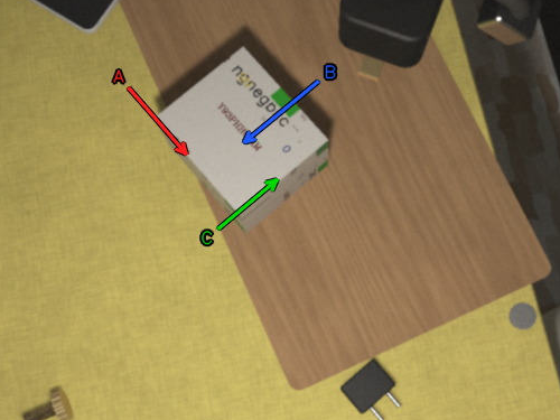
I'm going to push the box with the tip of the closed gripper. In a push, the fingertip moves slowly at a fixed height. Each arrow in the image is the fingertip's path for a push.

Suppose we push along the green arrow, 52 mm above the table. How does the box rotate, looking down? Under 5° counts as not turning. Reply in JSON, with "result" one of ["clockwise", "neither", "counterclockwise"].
{"result": "counterclockwise"}
